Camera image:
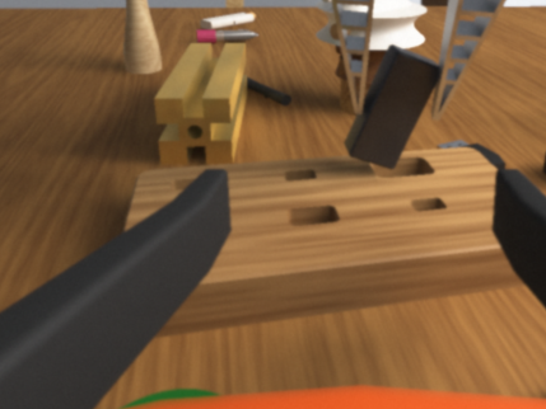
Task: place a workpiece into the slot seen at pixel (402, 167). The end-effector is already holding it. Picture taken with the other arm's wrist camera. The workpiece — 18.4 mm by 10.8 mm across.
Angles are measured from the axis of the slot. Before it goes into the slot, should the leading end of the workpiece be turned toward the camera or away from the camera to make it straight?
away
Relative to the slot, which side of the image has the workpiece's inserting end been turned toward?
Left
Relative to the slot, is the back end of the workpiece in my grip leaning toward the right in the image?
Yes
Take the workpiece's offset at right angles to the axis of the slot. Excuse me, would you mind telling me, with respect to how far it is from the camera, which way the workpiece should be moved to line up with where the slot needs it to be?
Farther from the camera
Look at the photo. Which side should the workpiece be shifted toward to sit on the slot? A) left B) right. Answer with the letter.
B
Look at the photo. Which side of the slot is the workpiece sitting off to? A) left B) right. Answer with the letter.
A
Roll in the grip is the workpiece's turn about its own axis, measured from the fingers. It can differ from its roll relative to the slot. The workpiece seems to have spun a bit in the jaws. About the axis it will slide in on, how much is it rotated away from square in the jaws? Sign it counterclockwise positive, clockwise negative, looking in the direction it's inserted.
13°
